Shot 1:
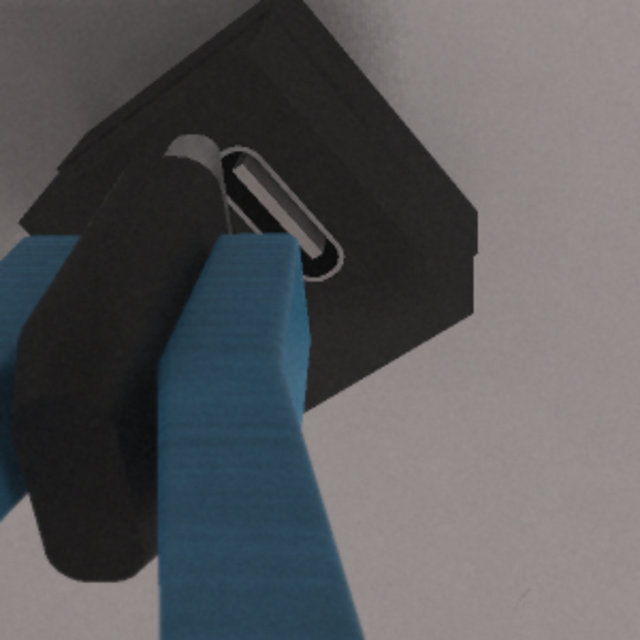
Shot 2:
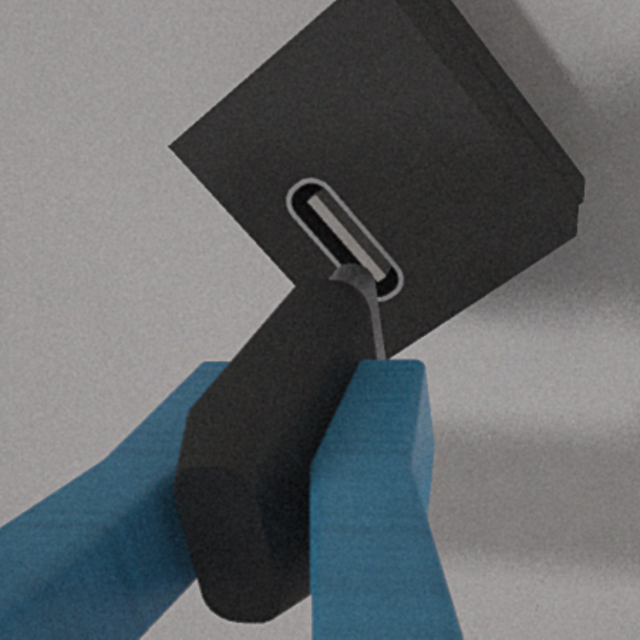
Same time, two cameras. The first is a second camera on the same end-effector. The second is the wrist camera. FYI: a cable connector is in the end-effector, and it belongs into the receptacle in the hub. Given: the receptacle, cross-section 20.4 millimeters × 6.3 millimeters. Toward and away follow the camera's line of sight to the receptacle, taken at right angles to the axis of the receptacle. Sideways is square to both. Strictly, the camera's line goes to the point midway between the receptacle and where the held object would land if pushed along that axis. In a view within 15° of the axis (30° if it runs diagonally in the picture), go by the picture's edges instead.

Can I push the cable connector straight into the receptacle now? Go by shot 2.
No. Turn the cable connector 34.1 degrees anticlockwise, as seen from its back end. Move the cable connector 5 mm to the left and 7 mm toward the top of the picture. Then guide it straight in.
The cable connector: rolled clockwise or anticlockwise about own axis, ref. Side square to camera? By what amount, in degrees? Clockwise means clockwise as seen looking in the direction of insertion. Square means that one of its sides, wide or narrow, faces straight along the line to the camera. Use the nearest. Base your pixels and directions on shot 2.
Anticlockwise, 34.7 degrees
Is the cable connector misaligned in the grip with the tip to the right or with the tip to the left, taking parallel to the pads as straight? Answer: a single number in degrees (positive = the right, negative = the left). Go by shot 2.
2.4
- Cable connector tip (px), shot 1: (204, 213)
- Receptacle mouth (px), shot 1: (277, 215)
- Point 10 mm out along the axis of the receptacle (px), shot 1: (261, 259)
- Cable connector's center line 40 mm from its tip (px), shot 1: (84, 483)
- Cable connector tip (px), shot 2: (362, 329)
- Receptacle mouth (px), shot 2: (345, 241)
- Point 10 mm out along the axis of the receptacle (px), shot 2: (324, 269)
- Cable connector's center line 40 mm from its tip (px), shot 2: (233, 540)
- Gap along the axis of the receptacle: 13 mm
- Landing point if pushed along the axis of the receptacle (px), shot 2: (385, 288)
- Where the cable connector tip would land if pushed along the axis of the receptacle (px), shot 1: (230, 161)
